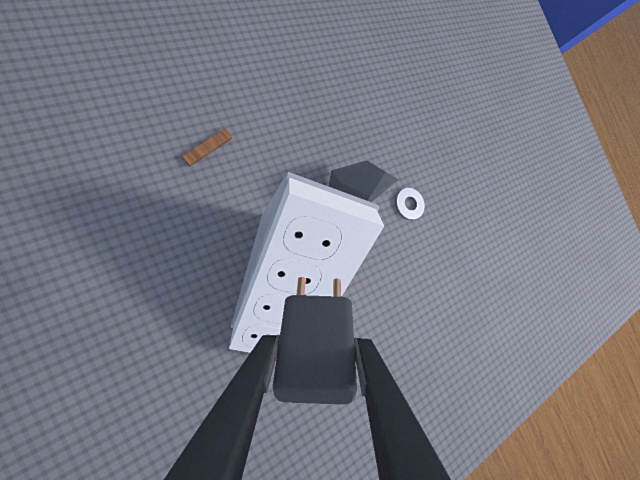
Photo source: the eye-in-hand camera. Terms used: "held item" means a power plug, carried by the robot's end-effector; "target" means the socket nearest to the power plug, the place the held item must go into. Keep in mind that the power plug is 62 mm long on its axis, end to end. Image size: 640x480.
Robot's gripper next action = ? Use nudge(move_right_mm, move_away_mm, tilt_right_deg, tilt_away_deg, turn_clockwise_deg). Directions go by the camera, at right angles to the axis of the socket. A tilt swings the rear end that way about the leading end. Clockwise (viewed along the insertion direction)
nudge(-1.4, -2.4, 7, -7, 21)
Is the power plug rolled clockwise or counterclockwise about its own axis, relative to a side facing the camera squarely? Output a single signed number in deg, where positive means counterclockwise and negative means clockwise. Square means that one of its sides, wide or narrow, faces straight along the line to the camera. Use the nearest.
0.0
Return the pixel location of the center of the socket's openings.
[312, 239]
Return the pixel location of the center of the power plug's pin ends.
[319, 279]
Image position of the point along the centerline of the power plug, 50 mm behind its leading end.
[315, 368]
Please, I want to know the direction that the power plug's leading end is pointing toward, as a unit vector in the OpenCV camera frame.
[0.02, -0.68, 0.74]
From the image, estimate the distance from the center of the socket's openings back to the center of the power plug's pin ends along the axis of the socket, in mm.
37 mm
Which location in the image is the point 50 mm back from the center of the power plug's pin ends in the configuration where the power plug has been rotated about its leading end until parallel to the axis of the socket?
[328, 359]
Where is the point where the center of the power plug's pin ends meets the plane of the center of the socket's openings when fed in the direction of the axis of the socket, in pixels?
[315, 242]
